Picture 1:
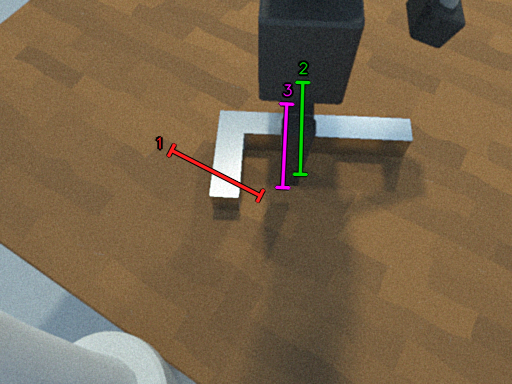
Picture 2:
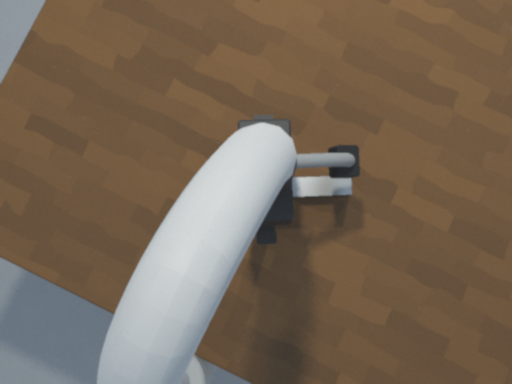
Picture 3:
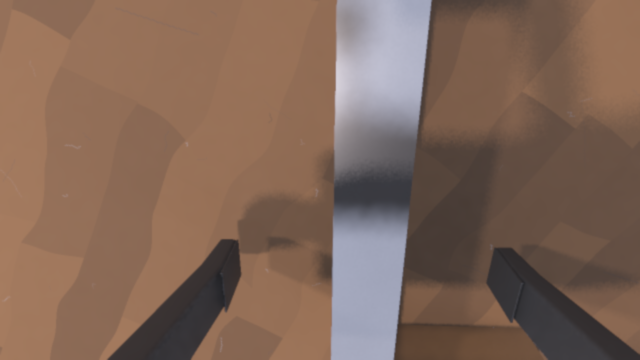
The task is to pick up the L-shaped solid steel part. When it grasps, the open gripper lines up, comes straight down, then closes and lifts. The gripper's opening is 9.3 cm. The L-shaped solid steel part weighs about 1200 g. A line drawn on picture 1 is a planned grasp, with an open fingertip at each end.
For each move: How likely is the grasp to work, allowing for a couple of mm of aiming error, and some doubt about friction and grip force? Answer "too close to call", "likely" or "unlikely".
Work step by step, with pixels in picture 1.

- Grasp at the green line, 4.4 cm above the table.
Open fingertips: [300, 174] and [302, 82]
Way in: clear.
Between the pads: nothing. They close 1.6 cm short of it.
Answer: unlikely
